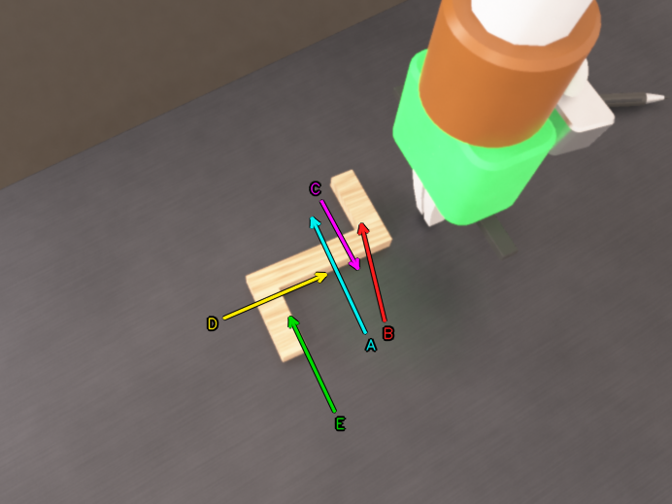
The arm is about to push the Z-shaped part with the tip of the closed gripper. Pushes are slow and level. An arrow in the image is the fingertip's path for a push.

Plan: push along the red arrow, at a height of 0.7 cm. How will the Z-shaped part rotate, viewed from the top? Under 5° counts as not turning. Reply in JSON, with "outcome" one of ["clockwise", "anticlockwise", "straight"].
{"outcome": "anticlockwise"}
